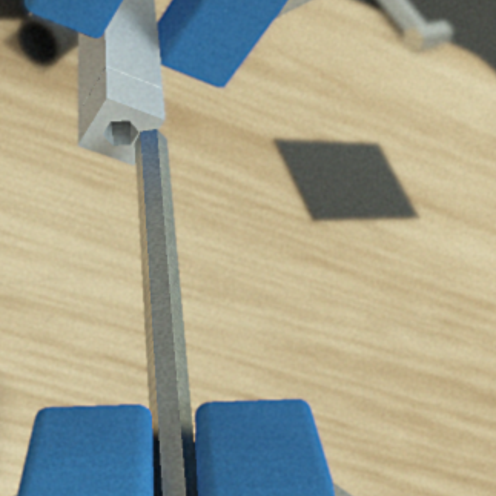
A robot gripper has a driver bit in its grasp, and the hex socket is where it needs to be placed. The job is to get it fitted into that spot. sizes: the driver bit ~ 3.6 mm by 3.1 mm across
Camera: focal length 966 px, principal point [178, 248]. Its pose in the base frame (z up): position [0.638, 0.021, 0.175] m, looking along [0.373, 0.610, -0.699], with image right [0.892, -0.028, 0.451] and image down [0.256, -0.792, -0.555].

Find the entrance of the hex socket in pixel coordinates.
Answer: [120, 133]

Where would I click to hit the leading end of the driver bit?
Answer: [150, 139]

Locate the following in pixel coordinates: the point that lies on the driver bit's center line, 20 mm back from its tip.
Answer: [161, 280]

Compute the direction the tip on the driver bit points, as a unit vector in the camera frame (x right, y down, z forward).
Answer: [-0.07, -0.74, 0.67]

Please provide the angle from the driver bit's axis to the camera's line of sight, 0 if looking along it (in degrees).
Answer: 42

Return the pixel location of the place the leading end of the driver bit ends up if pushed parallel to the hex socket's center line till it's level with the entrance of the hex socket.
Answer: [149, 124]

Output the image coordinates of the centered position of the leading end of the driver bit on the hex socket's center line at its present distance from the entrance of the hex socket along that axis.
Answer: [121, 148]

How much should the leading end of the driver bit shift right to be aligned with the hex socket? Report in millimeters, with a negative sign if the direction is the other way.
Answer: -3.2

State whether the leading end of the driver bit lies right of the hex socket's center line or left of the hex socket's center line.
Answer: right

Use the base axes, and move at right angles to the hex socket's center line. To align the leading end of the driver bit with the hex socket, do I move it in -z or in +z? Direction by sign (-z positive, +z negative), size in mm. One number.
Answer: 2.4

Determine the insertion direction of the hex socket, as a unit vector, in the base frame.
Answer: [0.00, 1.00, -0.08]

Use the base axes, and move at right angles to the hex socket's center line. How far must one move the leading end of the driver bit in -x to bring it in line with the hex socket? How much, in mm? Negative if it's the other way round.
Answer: 2.4

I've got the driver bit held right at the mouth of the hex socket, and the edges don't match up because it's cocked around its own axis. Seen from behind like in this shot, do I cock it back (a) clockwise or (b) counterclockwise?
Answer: a

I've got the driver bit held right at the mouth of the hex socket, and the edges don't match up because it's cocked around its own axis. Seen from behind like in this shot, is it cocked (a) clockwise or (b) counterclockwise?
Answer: b

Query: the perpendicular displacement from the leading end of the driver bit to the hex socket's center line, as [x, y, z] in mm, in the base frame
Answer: [-2.4, -0.2, -2.4]

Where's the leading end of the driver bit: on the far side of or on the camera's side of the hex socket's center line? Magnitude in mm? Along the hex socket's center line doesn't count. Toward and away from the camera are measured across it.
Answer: 1.1 mm to the camera's side

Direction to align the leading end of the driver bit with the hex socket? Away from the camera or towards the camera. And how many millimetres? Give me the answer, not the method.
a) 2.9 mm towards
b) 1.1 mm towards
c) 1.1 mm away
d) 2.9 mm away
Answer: c
